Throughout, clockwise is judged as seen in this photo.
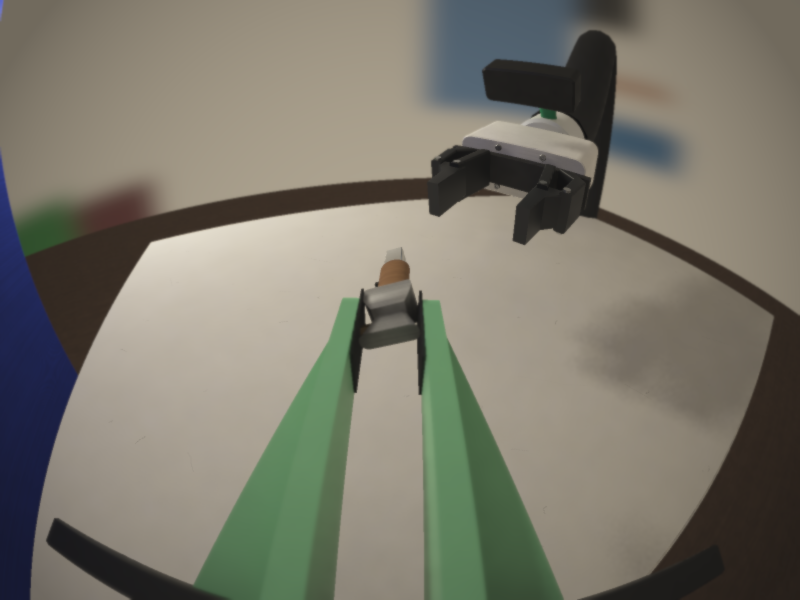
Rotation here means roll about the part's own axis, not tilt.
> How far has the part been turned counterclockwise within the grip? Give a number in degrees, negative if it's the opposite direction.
17
